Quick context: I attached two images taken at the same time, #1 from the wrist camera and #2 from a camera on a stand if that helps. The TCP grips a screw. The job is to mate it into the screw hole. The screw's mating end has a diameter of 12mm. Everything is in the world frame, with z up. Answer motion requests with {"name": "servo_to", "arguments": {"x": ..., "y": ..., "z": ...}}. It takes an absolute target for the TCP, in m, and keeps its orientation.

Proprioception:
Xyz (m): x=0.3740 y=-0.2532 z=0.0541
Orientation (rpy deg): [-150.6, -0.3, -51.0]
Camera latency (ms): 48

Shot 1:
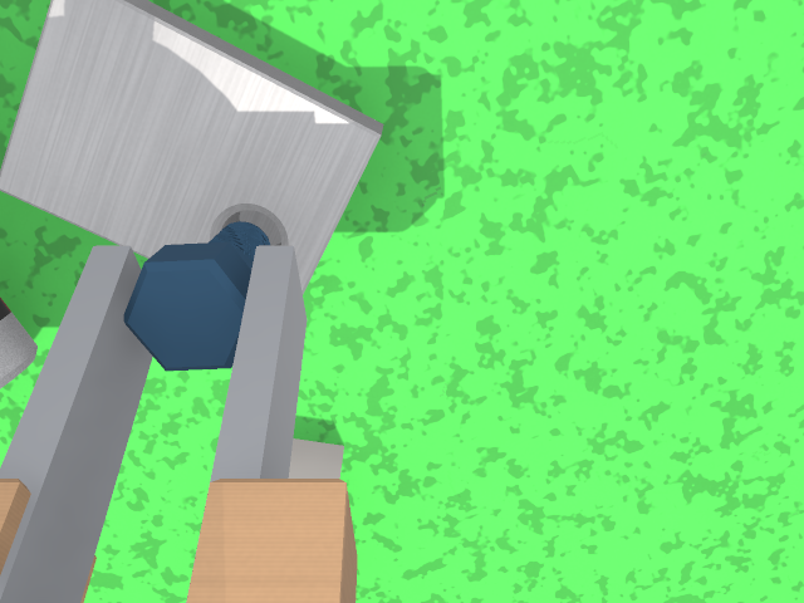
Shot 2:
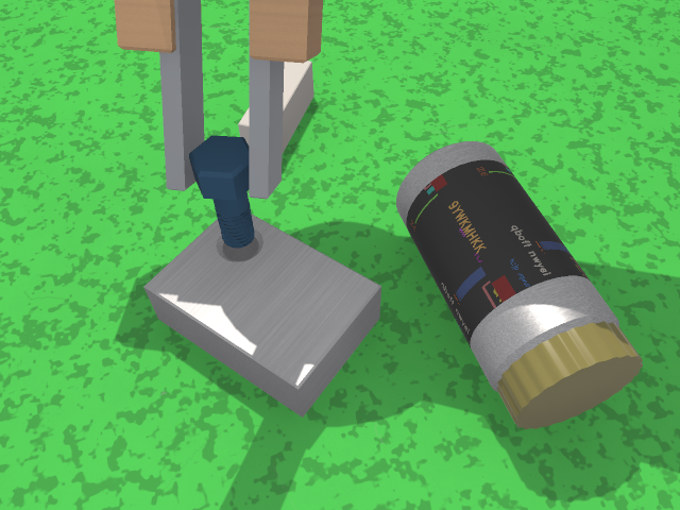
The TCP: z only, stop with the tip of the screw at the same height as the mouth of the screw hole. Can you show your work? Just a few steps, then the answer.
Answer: Now at x=0.3740 y=-0.2532 z=0.0541
Move by x=0.0000 y=0.0000 z=-0.0042
x: 0.3740 + 0.0000 = 0.3740
y: -0.2532 + 0.0000 = -0.2532
z: 0.0541 - 0.0042 = 0.0499
=> {"name": "servo_to", "arguments": {"x": 0.3740, "y": -0.2532, "z": 0.0499}}
